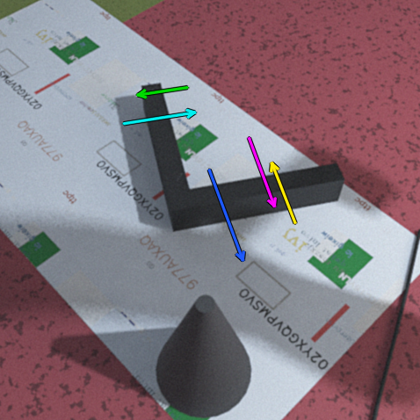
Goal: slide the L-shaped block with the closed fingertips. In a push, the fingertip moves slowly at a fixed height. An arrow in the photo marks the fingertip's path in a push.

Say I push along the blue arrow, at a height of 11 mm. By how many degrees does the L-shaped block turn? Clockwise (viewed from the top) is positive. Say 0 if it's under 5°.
0
